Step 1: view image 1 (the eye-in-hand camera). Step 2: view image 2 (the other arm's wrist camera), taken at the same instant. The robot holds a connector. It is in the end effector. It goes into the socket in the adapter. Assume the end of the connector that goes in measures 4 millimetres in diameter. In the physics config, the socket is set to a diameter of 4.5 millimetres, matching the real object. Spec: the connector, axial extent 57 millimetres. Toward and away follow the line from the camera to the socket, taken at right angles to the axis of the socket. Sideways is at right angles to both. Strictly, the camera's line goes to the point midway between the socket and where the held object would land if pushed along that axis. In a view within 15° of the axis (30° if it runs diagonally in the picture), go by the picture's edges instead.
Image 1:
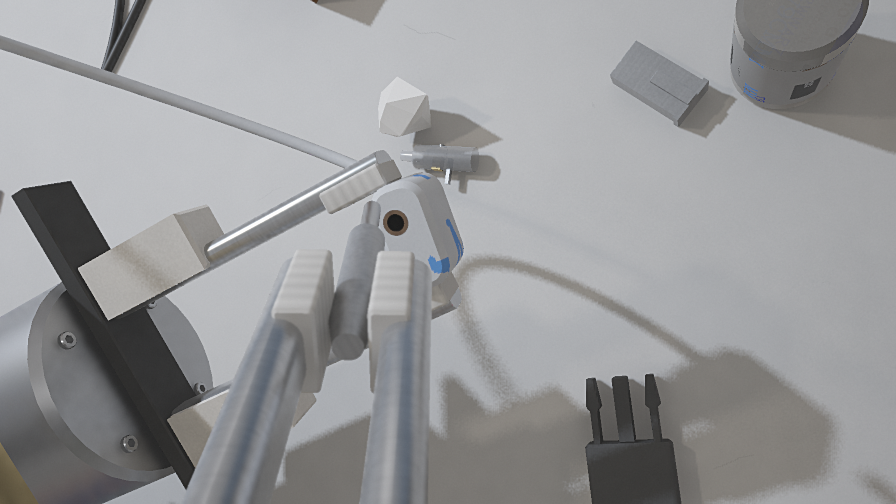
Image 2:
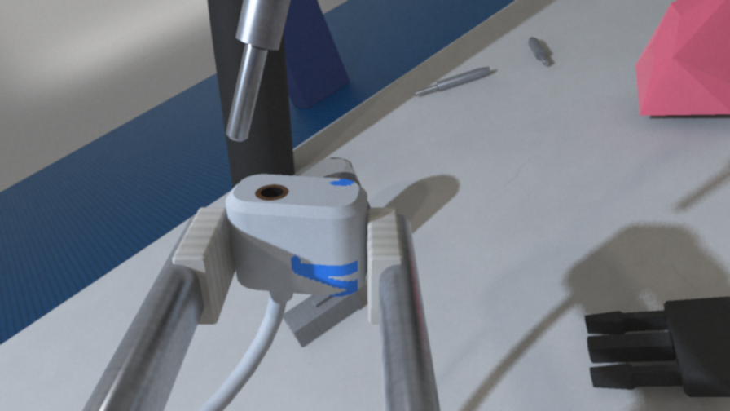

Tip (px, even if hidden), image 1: (372, 207)
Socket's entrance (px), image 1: (395, 222)
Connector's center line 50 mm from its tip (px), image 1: (352, 323)
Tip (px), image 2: (236, 138)
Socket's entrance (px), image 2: (271, 192)
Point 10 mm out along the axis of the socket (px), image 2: (267, 145)
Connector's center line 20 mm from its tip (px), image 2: (260, 31)
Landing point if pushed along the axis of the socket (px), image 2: (242, 190)
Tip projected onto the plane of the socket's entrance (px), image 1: (387, 200)
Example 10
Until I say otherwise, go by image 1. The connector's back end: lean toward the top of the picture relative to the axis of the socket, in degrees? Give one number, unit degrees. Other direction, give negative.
-18
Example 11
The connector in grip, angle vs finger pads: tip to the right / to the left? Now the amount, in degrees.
Left, 1°
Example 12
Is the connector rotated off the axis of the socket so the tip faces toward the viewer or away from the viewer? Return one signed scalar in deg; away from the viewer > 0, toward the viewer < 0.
6
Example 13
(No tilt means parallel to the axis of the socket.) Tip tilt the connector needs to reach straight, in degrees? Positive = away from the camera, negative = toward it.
-6°
